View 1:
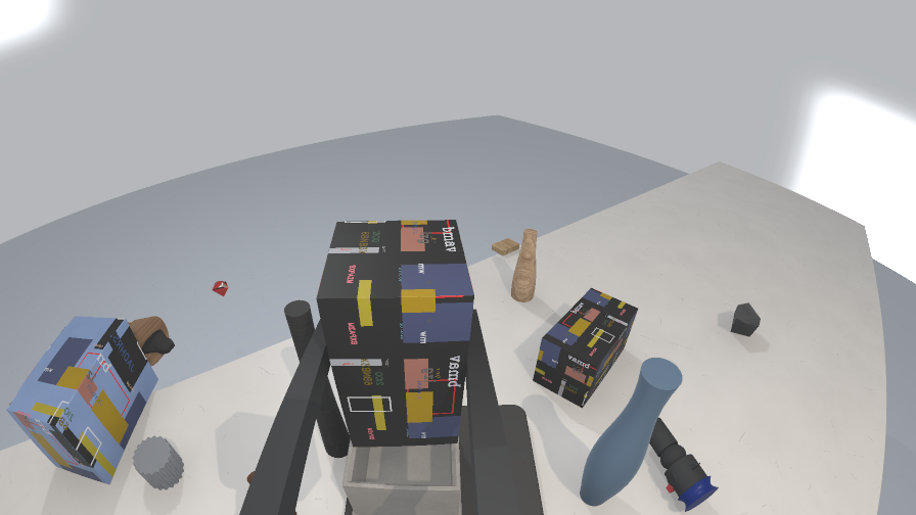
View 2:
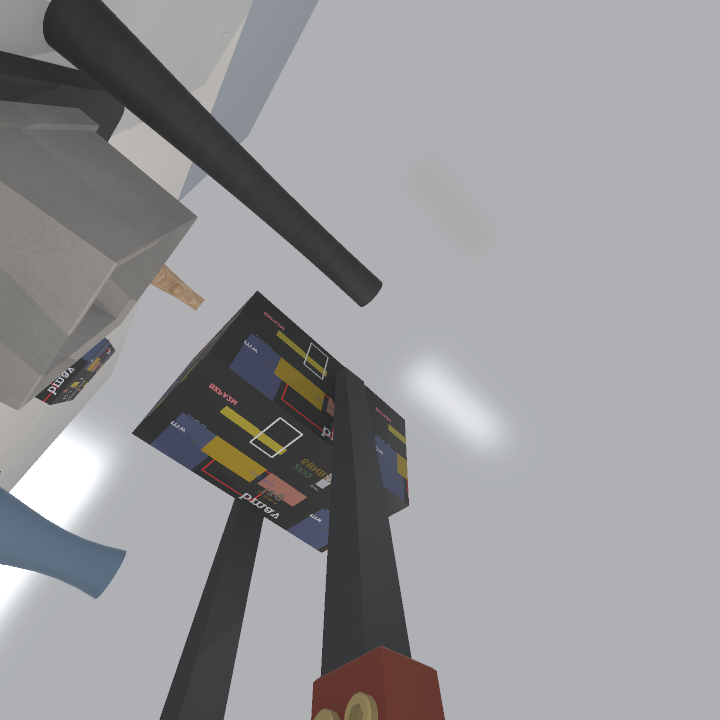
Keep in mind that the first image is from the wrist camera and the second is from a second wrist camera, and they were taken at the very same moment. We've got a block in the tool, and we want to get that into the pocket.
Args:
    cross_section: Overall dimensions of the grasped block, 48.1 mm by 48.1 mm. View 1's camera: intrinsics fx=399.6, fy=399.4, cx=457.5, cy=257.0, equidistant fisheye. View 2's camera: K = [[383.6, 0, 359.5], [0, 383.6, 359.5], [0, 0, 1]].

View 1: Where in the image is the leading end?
[403, 404]
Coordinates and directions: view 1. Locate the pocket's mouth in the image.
[403, 441]
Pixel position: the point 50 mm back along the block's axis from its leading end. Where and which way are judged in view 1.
[399, 333]
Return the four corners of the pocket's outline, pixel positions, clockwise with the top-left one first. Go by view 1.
[363, 403], [450, 405], [452, 483], [350, 479]
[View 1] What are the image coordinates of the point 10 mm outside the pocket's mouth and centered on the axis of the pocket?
[402, 431]
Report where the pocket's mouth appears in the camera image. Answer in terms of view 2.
[119, 302]
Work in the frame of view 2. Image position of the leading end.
[199, 356]
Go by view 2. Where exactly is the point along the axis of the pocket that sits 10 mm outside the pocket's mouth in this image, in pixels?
[147, 321]
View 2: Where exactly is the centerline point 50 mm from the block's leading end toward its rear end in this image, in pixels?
[300, 433]
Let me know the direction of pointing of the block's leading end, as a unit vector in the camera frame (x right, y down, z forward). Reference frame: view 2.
[-0.70, -0.63, -0.34]
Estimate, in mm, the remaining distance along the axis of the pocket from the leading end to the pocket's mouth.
31 mm
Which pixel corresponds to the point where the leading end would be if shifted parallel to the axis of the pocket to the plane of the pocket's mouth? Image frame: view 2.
[120, 303]
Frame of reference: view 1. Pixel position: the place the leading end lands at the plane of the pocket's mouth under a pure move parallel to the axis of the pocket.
[407, 438]
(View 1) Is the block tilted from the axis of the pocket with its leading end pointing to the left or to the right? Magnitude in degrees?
Left, 1 degree
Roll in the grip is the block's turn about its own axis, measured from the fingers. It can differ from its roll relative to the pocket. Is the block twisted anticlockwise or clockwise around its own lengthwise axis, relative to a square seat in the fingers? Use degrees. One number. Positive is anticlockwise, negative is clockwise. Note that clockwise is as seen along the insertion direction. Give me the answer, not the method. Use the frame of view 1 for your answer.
5
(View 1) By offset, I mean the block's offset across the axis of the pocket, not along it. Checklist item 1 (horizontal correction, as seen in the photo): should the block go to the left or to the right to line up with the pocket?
Left
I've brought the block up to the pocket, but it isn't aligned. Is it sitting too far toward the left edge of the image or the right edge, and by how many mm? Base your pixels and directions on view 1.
The right edge, 2 mm
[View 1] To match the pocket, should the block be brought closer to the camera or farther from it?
Closer
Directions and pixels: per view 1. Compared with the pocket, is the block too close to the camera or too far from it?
Too far
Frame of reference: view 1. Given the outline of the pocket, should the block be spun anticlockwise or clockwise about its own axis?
Clockwise
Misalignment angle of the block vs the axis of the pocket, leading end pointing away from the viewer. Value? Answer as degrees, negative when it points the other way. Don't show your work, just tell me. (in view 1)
3
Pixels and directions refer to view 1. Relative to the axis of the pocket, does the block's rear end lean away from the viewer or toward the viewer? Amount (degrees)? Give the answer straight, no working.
Toward, 3 degrees
